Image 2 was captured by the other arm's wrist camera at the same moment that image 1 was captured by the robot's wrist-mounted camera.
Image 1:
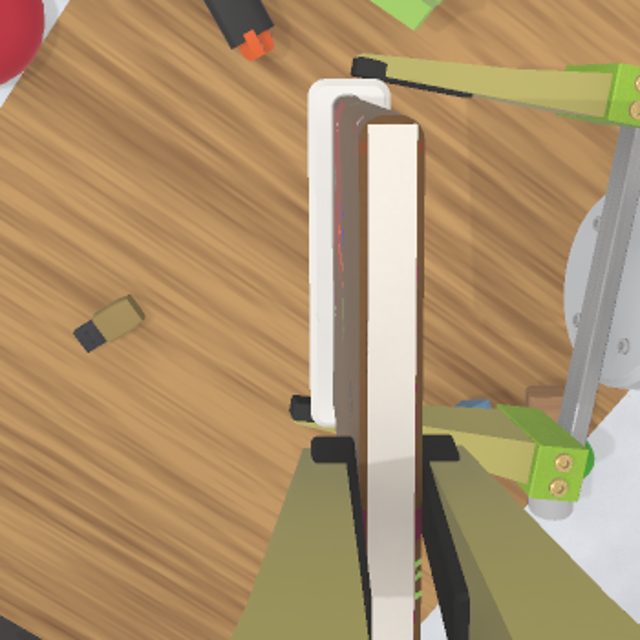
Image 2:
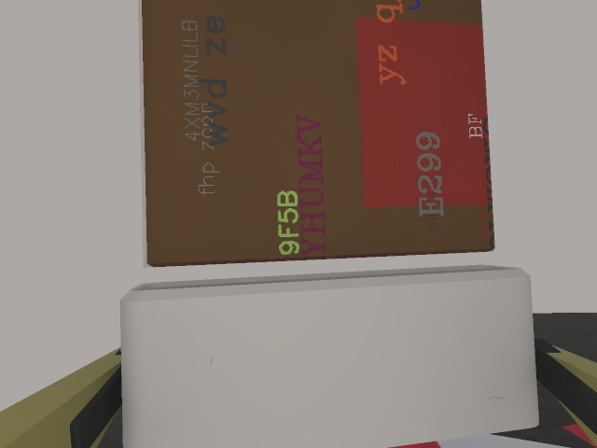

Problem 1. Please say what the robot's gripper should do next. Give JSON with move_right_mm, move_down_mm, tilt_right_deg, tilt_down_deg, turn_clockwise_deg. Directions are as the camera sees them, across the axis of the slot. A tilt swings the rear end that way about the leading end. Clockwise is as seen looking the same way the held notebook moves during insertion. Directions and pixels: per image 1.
{"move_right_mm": 0.1, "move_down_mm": -0.1, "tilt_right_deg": 0, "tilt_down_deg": 0, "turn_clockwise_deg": 0}
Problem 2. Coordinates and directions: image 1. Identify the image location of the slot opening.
(347, 259)
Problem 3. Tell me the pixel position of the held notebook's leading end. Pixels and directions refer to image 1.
(348, 263)
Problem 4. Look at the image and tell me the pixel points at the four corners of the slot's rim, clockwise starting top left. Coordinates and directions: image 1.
(331, 97), (362, 97), (362, 413), (333, 414)
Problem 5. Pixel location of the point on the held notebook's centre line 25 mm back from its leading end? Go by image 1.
(352, 285)
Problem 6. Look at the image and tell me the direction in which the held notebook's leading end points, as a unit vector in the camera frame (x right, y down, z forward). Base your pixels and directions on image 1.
[-0.03, -0.13, 0.99]
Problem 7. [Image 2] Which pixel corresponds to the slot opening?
(332, 275)
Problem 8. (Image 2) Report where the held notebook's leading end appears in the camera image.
(331, 258)
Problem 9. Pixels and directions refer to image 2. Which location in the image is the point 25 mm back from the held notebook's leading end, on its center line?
(327, 160)
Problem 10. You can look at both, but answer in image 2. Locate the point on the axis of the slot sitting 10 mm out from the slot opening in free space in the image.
(331, 235)
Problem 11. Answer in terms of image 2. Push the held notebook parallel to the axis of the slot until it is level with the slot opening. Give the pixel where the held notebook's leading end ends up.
(332, 275)
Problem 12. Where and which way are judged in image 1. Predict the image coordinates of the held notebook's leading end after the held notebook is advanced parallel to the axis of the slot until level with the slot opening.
(347, 259)
